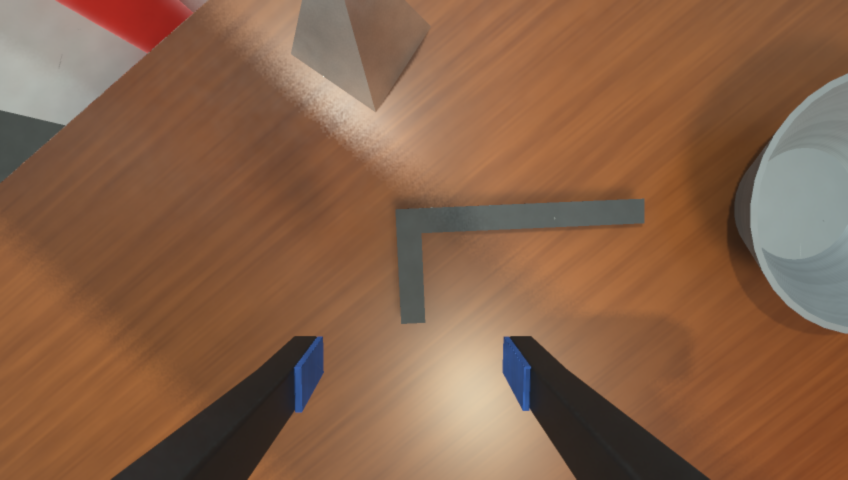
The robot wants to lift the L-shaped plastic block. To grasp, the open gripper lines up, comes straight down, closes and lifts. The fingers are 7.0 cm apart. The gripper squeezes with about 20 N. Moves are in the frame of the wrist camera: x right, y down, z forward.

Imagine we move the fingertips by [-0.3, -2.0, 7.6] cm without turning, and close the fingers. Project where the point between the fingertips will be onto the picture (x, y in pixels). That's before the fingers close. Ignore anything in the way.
[412, 280]

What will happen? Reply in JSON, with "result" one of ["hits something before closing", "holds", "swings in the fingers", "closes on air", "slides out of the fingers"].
{"result": "holds"}

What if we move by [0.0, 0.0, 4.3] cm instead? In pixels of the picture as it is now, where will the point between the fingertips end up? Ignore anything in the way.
[416, 327]

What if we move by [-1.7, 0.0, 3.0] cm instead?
[380, 334]

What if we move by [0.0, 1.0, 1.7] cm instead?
[414, 364]

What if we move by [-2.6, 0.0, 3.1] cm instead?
[361, 333]

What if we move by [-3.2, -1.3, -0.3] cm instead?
[328, 322]

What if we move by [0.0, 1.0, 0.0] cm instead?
[413, 380]

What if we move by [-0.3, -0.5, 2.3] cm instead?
[408, 325]
